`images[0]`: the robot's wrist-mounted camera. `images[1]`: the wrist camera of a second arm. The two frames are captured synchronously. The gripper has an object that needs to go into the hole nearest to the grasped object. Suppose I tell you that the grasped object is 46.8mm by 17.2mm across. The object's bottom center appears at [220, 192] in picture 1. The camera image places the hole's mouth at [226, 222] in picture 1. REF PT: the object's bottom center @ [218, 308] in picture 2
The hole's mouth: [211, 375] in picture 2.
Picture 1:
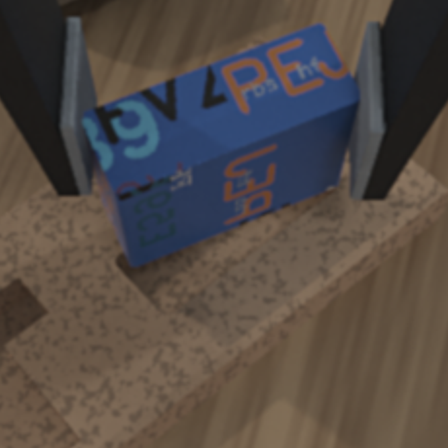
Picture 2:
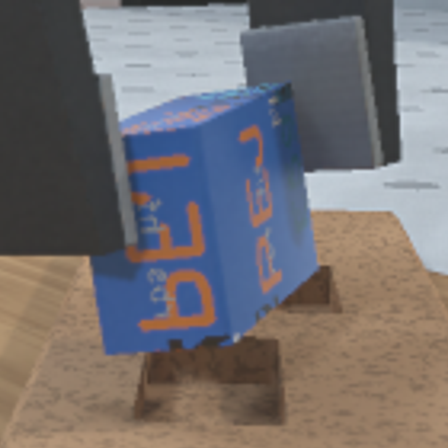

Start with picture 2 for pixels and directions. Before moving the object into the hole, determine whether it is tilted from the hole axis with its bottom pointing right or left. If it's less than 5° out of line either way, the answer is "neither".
Right
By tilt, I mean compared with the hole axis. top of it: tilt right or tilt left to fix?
right
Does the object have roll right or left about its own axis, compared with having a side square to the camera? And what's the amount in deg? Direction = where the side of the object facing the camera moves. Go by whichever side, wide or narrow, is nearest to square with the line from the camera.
18° left
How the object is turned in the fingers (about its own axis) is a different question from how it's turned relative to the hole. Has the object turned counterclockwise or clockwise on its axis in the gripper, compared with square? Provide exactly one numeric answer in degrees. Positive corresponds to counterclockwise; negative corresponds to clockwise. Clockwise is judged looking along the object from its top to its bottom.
+25
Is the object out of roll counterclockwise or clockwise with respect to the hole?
Clockwise
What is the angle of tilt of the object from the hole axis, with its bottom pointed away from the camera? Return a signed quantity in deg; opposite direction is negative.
-1
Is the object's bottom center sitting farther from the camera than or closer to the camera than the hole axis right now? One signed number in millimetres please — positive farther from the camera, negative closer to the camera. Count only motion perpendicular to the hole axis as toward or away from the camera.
-0.1
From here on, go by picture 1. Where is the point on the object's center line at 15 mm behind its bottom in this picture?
[221, 149]
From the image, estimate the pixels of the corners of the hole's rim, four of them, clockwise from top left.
[111, 260], [282, 134], [341, 185], [165, 318]
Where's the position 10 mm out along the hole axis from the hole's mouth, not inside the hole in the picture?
[222, 192]
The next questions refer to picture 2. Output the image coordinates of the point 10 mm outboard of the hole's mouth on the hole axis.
[212, 304]
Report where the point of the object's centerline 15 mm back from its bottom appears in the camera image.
[201, 201]
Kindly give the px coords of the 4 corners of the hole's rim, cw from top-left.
[148, 334], [279, 337], [287, 426], [130, 421]
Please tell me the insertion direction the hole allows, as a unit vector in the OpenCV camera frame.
[0.01, 0.99, 0.17]
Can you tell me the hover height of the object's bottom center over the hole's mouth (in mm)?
9.5
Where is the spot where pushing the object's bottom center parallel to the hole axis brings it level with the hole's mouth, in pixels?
[217, 375]
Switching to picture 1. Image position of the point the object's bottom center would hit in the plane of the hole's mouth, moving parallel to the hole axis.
[224, 220]
